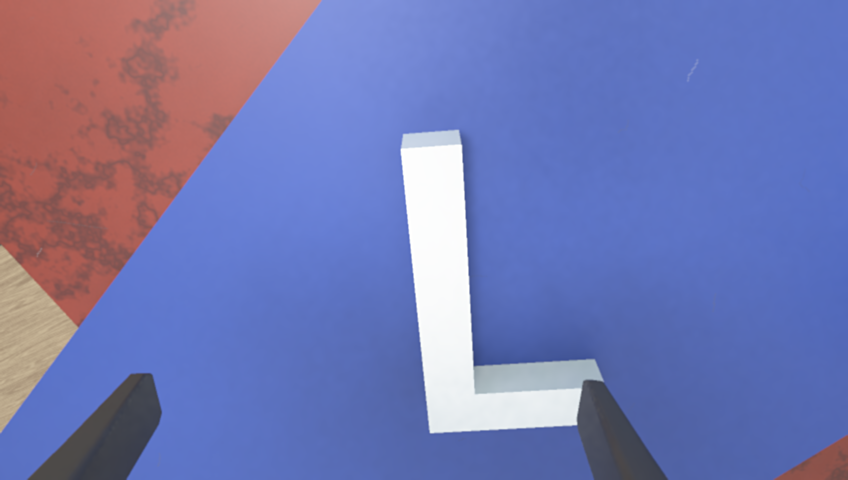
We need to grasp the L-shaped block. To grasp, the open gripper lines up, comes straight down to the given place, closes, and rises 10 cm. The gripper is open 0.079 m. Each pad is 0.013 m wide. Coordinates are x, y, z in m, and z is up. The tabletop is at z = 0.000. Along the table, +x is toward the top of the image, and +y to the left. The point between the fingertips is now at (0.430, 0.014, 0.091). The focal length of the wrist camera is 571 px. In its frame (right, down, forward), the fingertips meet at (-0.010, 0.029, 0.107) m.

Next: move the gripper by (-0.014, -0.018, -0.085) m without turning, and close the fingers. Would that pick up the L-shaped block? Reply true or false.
true
